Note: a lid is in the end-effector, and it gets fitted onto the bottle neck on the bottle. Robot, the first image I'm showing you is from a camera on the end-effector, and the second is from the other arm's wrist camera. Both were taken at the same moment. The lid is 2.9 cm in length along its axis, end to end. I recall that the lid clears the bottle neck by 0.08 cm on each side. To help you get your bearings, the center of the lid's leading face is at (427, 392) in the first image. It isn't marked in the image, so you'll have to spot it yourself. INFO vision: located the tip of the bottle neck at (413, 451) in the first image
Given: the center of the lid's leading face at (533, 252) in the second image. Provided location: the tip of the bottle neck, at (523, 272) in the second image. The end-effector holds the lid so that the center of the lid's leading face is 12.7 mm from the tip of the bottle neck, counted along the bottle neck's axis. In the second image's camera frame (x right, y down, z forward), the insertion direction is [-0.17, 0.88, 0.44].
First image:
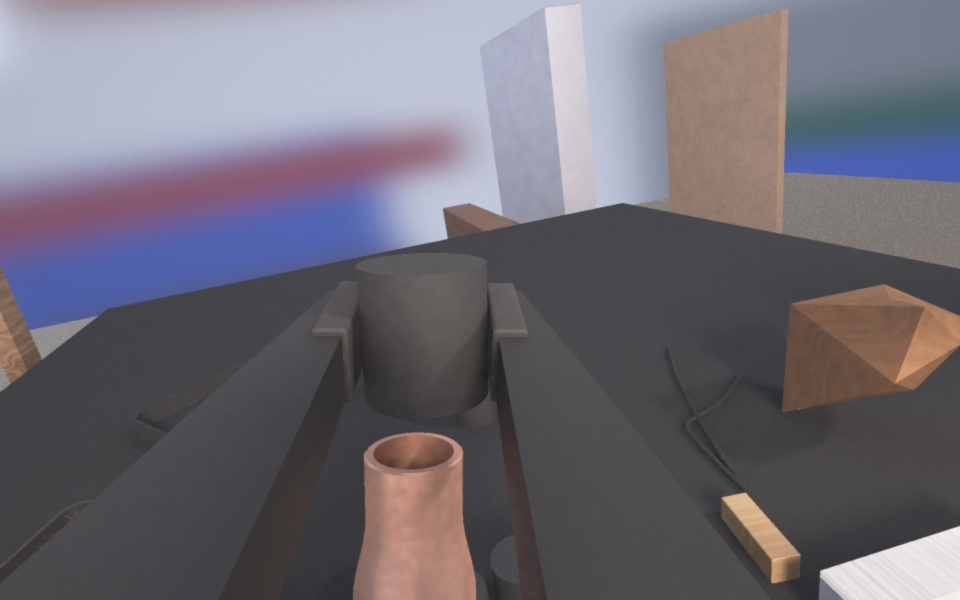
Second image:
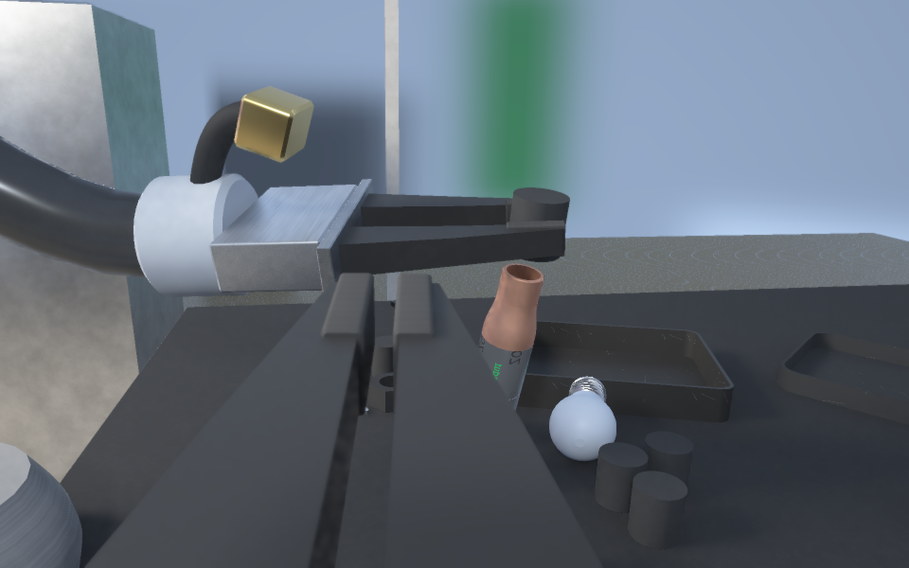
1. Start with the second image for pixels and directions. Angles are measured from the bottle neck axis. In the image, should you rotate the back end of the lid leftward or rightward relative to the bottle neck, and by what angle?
Rightward, 5°

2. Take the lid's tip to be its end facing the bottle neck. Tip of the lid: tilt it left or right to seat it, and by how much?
Left by 5°

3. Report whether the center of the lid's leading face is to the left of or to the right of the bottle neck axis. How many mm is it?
right, 2.2 mm

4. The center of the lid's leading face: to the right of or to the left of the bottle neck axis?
right

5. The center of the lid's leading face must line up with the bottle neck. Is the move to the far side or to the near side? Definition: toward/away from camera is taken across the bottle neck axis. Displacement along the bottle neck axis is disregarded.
far side

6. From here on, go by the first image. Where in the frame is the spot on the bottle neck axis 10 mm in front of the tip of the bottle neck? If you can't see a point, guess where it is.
(413, 407)

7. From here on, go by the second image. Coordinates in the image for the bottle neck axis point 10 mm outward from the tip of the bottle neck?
(528, 254)

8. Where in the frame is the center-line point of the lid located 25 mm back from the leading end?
(540, 203)

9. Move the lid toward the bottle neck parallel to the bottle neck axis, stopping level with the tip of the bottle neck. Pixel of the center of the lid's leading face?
(527, 275)

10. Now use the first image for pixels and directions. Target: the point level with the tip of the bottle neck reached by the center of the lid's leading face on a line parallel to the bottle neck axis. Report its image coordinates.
(427, 447)

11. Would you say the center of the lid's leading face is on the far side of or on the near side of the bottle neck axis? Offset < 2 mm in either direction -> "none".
none

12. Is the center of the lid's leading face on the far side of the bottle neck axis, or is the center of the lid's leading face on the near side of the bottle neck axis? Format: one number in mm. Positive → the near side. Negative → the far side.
-1.6
